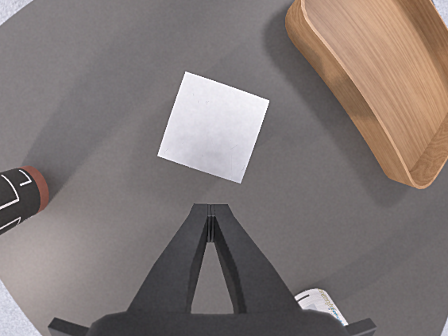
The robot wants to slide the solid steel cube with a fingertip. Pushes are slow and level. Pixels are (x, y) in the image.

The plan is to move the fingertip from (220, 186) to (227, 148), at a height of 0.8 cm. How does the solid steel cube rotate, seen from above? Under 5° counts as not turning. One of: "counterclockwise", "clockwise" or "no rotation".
counterclockwise
